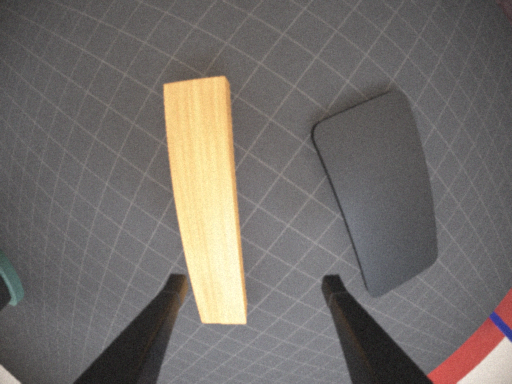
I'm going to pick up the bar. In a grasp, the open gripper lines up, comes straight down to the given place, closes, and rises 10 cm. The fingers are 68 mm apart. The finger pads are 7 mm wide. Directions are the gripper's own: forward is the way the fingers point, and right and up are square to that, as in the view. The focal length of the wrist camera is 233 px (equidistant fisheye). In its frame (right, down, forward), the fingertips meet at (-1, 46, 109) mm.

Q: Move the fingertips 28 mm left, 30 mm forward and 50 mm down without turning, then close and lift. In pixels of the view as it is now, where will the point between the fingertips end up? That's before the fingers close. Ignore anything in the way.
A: (215, 310)

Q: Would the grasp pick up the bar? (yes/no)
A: yes
